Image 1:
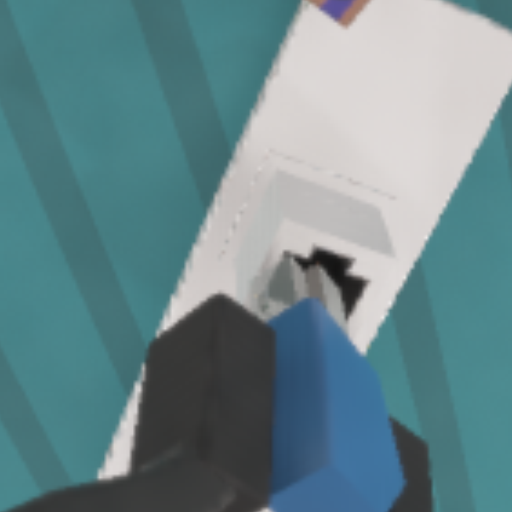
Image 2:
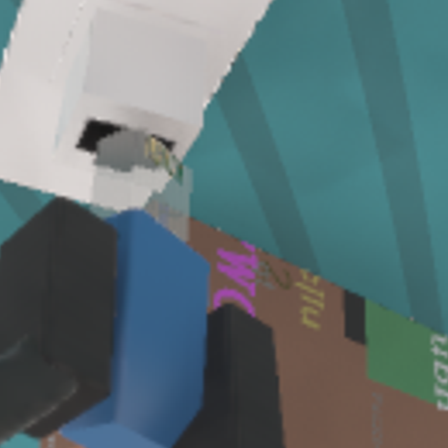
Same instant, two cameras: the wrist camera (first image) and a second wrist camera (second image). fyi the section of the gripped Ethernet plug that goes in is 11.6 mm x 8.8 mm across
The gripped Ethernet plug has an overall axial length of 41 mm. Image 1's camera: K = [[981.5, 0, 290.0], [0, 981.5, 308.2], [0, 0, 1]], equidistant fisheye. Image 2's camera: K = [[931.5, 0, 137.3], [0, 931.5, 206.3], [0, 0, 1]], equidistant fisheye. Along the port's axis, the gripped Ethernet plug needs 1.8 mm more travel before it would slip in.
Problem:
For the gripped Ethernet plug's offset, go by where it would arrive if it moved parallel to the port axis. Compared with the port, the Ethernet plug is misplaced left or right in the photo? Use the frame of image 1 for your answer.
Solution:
Left

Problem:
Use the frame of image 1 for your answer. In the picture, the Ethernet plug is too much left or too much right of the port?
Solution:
Too much left

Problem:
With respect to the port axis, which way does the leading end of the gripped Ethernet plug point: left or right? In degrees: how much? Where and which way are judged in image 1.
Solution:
0°

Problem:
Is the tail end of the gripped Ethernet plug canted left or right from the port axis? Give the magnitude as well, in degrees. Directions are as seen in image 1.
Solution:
0°

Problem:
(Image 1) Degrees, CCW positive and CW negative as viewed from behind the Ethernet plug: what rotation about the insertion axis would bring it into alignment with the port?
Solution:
32°

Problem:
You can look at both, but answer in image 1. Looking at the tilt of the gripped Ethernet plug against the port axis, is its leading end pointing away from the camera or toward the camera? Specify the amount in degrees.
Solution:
0°
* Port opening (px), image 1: x=316, y=288
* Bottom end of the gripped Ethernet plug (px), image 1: x=293, y=297
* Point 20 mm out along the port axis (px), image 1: x=332, y=375
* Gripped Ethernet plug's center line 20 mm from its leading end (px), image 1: x=306, y=387
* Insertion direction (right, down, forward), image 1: [-0.07, -0.52, 0.85]
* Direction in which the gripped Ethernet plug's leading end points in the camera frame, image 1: [-0.07, -0.52, 0.85]
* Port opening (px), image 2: x=123, y=145
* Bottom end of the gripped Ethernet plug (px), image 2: x=146, y=154
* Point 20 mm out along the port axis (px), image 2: x=108, y=271
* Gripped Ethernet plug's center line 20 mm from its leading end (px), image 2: x=132, y=283
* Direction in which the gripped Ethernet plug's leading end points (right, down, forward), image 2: [0.09, -0.81, 0.58]
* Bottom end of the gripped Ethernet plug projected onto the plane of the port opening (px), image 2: x=147, y=144
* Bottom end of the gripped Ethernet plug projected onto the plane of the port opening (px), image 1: x=292, y=290
